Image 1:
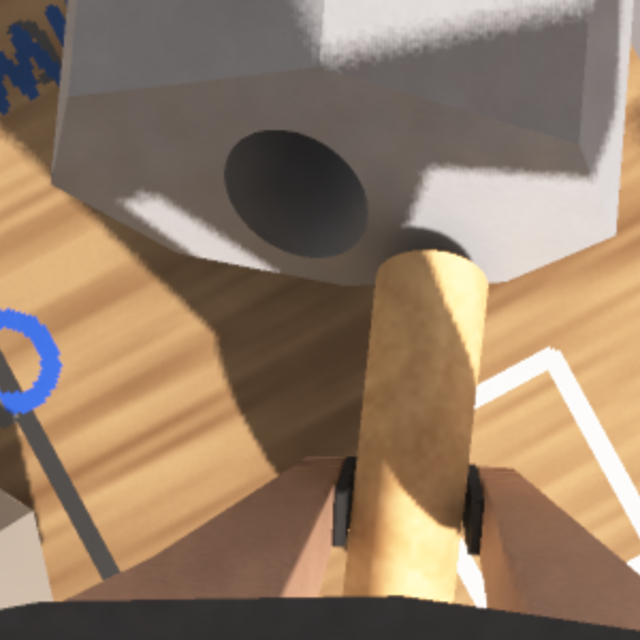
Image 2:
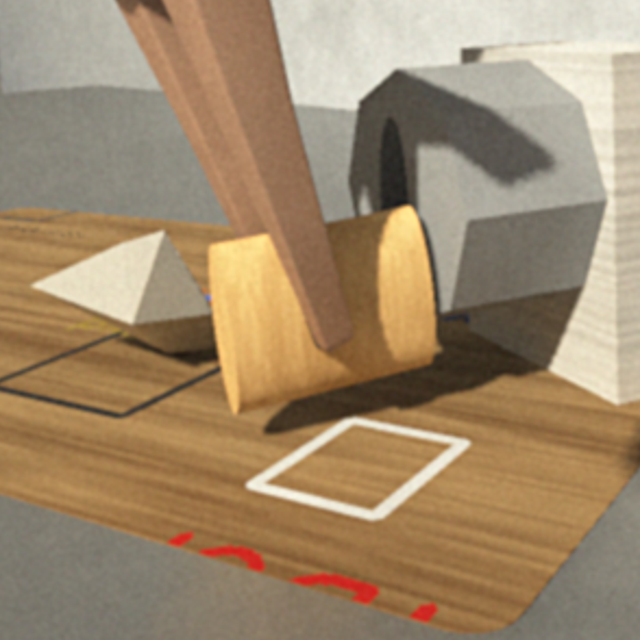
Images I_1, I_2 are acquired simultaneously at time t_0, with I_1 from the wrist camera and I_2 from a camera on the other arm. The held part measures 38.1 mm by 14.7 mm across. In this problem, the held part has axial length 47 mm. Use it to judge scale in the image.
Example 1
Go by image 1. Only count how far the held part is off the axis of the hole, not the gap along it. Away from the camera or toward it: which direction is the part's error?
Away from the camera.

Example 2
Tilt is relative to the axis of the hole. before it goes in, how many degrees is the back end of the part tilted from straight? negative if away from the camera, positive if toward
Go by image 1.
-4°

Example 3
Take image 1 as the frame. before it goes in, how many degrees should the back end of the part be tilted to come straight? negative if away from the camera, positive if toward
+4°

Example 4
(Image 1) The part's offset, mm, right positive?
17 mm

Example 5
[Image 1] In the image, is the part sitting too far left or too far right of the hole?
Right
